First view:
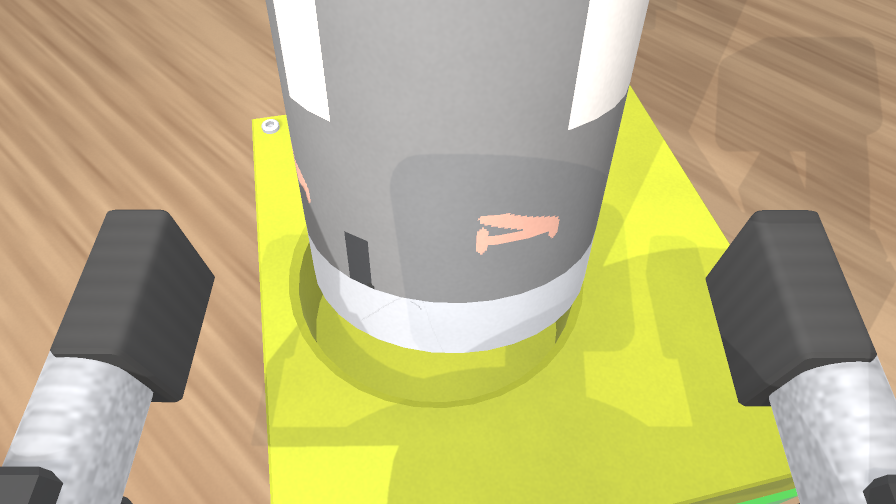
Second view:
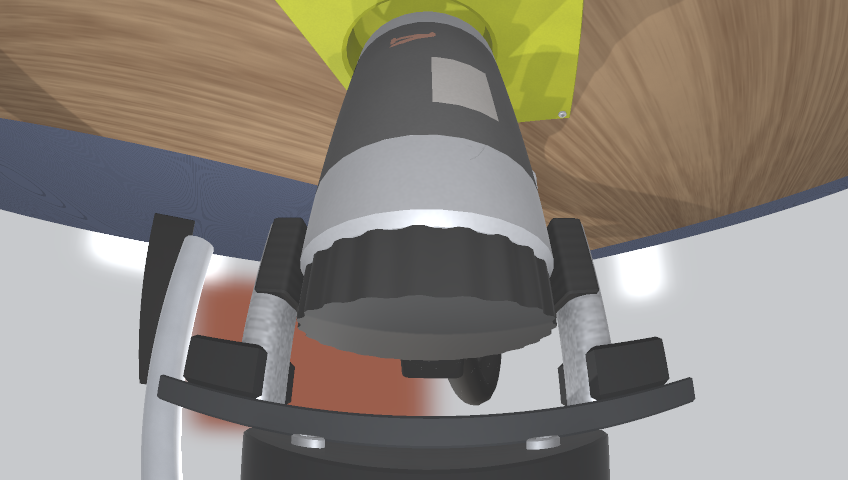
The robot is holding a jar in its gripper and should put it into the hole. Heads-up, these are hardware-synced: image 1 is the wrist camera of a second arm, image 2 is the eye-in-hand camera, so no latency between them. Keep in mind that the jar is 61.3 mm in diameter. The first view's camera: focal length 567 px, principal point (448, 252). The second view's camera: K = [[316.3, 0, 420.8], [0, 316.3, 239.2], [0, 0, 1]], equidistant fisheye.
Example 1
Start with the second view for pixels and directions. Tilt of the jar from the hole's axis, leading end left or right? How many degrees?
1° right
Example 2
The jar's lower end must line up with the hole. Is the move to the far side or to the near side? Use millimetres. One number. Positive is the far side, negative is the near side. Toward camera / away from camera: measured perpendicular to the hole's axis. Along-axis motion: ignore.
-2
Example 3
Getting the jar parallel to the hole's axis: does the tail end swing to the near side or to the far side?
far side
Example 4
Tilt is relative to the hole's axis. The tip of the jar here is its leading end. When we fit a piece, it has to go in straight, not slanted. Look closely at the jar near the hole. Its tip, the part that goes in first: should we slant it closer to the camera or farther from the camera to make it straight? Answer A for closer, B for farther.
A
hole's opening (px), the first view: (437, 265)
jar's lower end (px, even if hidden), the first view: (449, 255)
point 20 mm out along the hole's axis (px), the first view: (437, 214)
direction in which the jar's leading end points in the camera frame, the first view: [-0.02, 0.77, 0.64]
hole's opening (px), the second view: (419, 58)
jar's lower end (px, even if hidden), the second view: (426, 72)
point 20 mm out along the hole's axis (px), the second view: (420, 88)
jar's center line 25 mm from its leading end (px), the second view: (426, 102)
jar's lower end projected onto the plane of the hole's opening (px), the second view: (426, 61)
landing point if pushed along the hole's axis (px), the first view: (449, 273)
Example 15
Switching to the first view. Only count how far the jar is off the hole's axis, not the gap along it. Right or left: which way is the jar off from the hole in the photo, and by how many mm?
Right, 3 mm
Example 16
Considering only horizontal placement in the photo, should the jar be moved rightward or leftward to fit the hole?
It should be moved leftward.
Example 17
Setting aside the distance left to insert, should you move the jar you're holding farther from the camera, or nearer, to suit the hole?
Farther
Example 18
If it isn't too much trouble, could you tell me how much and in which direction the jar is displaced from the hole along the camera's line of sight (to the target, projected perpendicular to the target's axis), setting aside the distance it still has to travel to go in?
2 mm toward the camera
